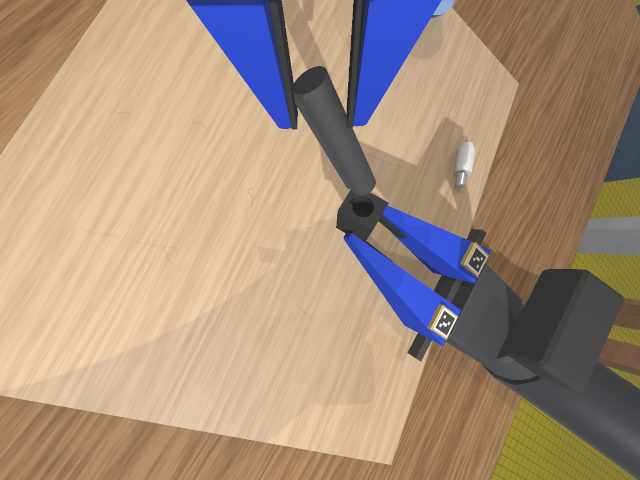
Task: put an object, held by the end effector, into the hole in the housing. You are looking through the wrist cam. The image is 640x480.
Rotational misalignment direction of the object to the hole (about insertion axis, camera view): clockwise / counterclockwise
counterclockwise
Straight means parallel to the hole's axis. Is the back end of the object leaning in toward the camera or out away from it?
away
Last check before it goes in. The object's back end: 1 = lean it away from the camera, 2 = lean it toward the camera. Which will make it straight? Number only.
2
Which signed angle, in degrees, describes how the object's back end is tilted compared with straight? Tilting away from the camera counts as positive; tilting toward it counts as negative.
+7°
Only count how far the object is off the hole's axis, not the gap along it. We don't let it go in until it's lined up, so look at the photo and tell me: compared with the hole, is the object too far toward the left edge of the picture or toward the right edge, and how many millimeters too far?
Toward the left edge, 3 mm
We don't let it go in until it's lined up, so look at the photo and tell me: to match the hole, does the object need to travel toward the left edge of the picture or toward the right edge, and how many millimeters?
Toward the right edge, 3 mm
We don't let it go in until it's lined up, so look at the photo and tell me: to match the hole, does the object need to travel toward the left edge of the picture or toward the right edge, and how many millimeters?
Toward the right edge, 3 mm
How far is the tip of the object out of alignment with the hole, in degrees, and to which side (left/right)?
27 degrees, right
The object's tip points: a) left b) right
b
